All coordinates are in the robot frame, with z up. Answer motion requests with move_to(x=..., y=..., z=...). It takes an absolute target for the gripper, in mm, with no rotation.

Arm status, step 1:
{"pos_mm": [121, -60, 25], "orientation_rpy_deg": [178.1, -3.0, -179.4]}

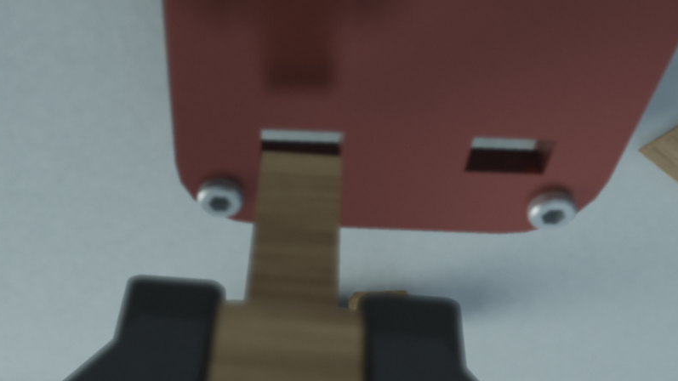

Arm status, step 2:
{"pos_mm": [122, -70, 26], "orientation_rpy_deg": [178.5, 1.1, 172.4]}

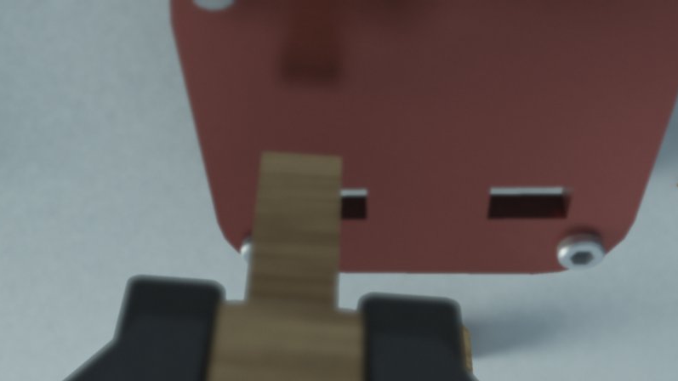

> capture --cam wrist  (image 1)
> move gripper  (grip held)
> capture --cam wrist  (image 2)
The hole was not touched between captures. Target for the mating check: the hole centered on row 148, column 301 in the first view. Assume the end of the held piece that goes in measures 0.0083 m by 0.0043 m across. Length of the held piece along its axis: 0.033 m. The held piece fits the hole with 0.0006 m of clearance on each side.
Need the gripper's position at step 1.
[121, -60, 25]
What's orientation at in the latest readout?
[178.5, 1.1, 172.4]
